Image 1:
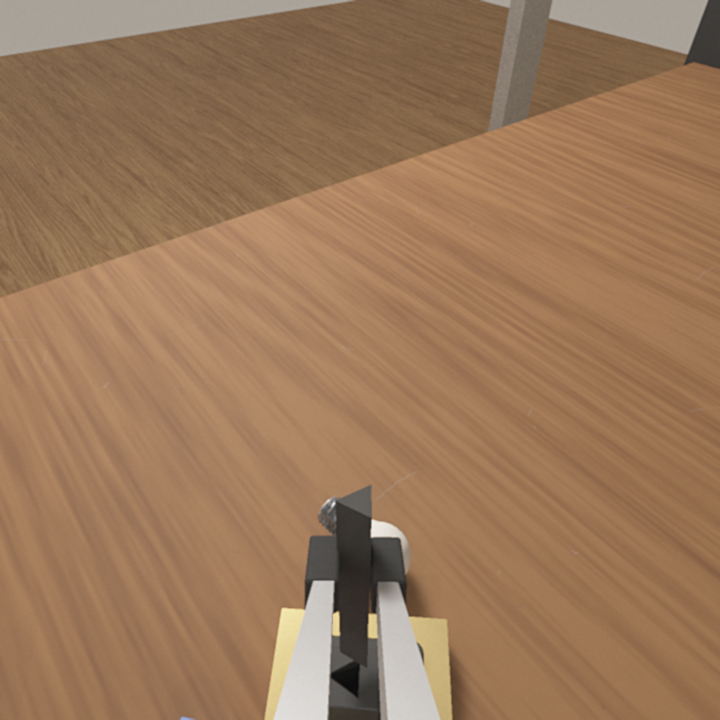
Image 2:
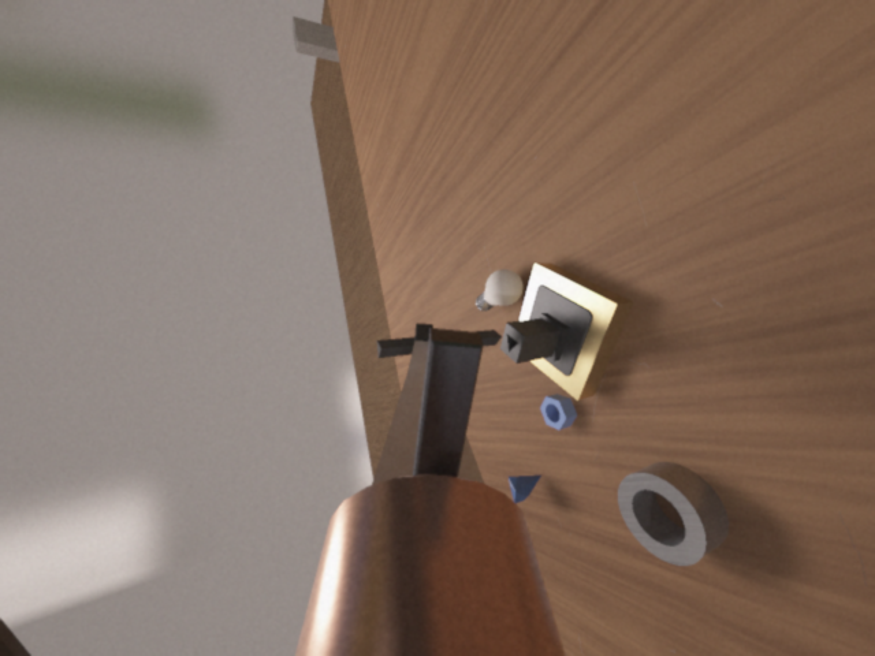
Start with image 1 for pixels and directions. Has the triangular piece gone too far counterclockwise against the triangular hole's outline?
Yes

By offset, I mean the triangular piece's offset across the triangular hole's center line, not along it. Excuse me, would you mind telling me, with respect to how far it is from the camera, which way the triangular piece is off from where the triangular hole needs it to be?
Too far from the camera

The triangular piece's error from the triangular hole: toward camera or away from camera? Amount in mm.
Away from camera, 4.3 mm.

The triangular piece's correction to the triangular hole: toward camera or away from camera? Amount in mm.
Toward camera, 4.3 mm.

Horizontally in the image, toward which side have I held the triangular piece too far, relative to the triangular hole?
The right.

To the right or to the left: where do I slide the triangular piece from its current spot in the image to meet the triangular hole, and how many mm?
To the left, 2.5 mm

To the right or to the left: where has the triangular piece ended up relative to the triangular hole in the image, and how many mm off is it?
To the right, 2.5 mm

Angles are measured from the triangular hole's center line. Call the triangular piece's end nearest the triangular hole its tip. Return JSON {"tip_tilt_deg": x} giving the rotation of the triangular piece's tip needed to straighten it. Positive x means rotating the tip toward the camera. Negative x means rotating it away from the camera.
{"tip_tilt_deg": -6}
